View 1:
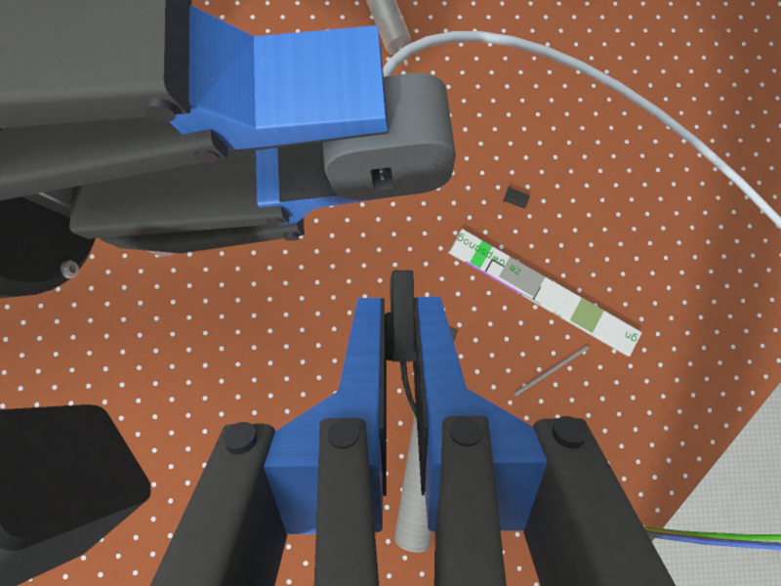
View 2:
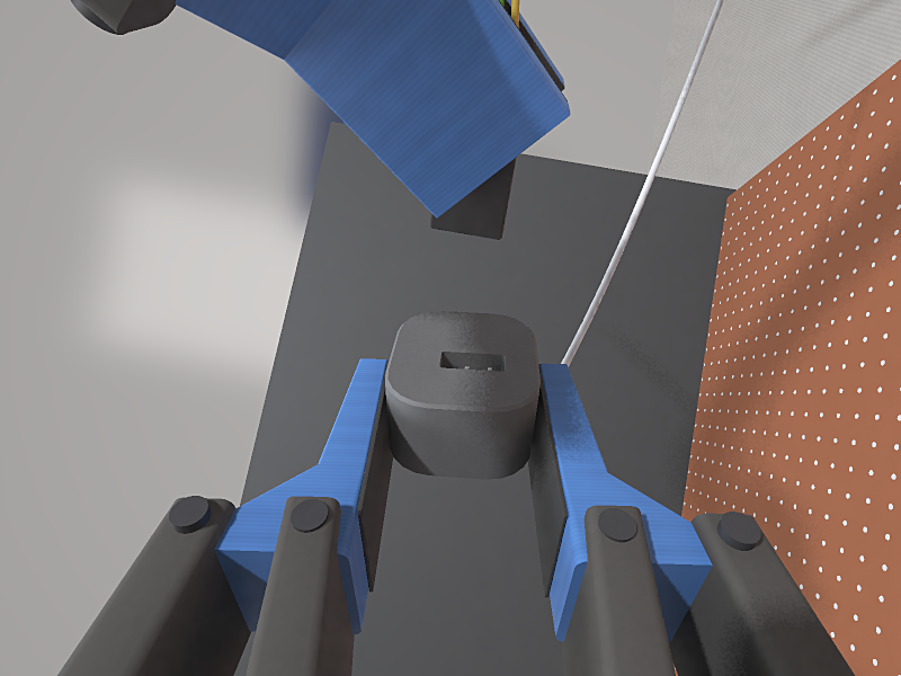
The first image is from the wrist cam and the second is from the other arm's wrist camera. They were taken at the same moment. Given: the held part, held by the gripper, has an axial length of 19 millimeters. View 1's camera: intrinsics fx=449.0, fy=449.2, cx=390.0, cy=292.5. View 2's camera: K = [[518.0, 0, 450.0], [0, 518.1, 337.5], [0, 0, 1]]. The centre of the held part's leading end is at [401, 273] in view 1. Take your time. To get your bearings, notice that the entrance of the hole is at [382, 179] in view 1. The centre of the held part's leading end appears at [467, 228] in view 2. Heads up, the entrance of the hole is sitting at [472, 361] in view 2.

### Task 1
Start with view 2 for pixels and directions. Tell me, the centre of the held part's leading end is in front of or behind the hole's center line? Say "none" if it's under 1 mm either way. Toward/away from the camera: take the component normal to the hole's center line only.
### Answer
Behind
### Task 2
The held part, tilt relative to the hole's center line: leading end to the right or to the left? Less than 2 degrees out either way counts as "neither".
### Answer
Left
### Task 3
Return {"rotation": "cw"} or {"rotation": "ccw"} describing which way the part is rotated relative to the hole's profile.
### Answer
{"rotation": "cw"}
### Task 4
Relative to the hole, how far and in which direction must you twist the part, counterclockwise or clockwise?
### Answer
Twist it 6° counterclockwise.
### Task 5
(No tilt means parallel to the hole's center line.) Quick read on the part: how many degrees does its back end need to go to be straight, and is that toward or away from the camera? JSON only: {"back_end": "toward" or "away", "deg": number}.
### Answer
{"back_end": "away", "deg": 5}
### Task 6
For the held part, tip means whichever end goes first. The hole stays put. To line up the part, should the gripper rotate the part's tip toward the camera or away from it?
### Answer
Rotate the tip 5° toward the camera.
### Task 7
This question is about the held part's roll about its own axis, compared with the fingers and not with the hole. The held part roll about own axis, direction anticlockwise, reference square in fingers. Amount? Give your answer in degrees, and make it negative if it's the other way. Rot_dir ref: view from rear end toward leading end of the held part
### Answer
-3
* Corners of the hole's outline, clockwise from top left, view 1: [369, 169], [391, 166], [393, 188], [374, 190]
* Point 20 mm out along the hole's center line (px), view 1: [391, 260]
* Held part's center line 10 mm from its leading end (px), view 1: [402, 318]
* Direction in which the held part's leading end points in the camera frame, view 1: [-0.02, -0.99, 0.10]
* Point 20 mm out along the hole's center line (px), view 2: [477, 256]
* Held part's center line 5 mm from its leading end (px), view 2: [471, 197]
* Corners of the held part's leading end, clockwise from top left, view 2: [435, 215], [504, 227], [501, 241], [429, 228]
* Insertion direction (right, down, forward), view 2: [-0.02, 0.83, 0.56]
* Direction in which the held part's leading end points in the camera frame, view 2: [-0.10, 0.77, 0.63]
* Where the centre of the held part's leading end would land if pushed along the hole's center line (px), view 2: [462, 354]
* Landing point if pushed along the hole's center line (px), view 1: [390, 174]
